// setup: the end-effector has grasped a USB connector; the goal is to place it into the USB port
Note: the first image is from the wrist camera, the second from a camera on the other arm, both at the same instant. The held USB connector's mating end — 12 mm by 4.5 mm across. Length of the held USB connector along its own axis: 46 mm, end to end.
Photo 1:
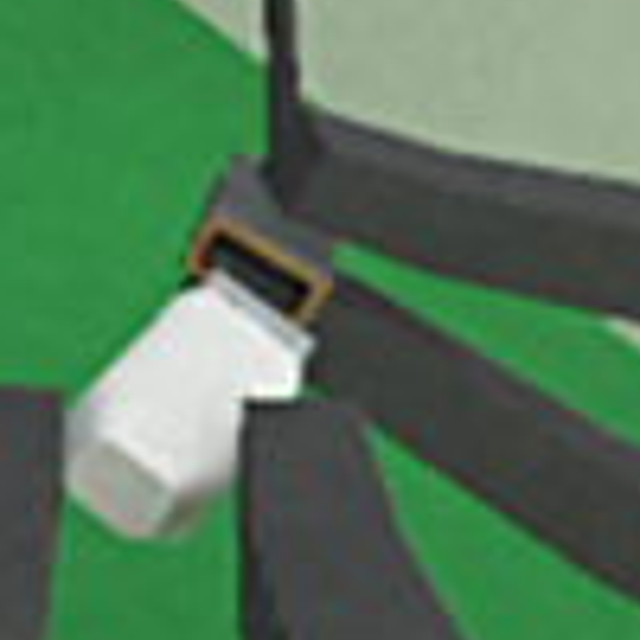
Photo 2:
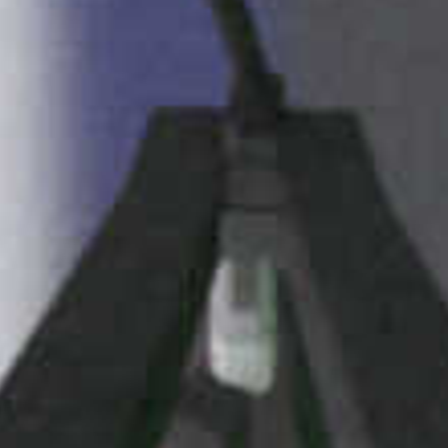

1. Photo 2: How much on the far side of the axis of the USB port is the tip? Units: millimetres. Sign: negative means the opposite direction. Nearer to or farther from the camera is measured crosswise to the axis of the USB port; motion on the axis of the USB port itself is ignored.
-1.0

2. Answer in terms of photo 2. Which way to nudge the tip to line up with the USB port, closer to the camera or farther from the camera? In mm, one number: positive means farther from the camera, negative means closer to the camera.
1.0

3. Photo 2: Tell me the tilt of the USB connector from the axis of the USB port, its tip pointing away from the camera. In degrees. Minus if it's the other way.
-9

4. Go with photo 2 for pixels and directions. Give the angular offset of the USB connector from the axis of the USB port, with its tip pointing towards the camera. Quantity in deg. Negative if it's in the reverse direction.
9

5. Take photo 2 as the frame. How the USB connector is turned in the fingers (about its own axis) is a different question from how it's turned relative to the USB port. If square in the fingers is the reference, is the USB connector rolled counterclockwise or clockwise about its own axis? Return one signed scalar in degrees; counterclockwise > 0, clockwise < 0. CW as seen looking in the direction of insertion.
-31

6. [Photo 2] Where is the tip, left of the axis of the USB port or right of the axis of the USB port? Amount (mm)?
1.3 mm left

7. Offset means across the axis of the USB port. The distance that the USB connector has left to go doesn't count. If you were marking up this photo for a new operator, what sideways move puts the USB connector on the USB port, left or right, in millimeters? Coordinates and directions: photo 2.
Right, 1.3 mm
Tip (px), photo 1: [254, 322]
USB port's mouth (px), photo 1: [255, 274]
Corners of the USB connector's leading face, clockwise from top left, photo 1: [218, 269], [315, 342], [290, 375], [194, 303]
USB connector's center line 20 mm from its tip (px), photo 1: [202, 386]
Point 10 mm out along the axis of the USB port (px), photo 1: [245, 308]
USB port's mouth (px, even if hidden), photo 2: [252, 214]
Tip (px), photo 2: [243, 273]
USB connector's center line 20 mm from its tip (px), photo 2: [243, 316]
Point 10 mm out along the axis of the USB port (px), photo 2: [252, 250]
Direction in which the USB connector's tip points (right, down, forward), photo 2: [0.00, -0.54, -0.84]
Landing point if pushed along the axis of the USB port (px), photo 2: [243, 220]
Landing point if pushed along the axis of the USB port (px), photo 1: [268, 269]

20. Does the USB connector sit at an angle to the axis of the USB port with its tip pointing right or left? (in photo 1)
Right

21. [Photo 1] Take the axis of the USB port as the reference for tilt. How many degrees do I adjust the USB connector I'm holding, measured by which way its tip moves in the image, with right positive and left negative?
-9°

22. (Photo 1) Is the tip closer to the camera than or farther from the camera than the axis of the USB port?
Closer

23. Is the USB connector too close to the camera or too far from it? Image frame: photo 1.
Too close
